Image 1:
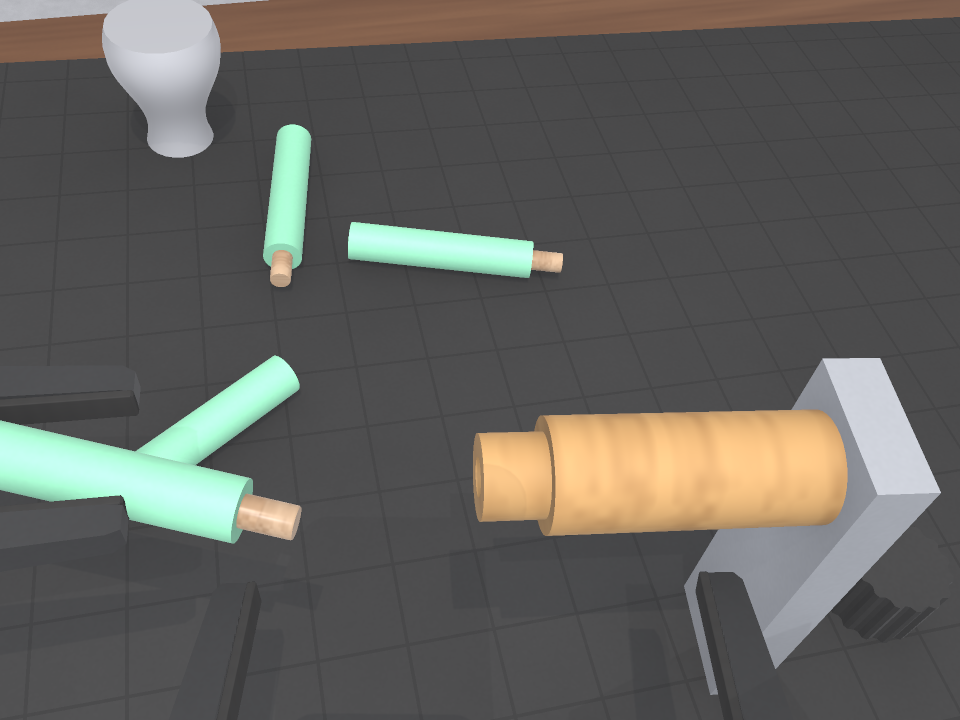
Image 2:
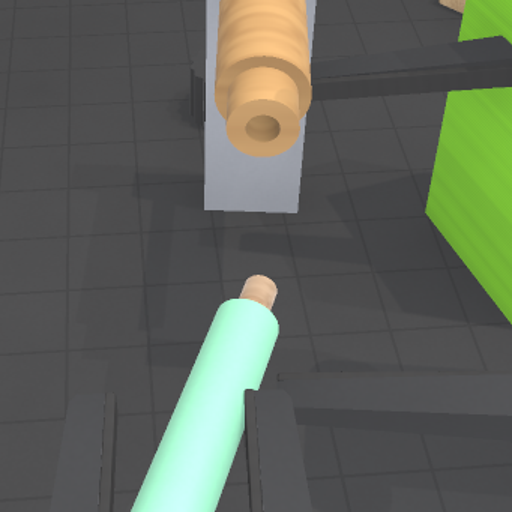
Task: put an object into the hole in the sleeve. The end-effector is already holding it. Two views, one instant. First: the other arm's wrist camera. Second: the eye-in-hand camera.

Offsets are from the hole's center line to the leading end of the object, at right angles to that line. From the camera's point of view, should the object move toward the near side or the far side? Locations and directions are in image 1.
Toward the near side.
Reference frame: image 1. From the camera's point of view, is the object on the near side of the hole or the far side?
The far side.
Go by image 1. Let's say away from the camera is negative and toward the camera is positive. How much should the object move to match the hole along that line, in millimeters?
+8.3 mm
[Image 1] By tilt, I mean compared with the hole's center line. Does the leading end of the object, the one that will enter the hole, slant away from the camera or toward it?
toward
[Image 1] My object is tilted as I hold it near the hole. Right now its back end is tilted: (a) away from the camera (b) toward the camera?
a
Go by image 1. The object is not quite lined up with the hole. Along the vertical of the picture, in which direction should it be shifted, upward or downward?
Upward
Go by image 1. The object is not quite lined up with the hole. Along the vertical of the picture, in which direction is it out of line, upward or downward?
Downward
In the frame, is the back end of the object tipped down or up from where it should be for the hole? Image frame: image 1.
up
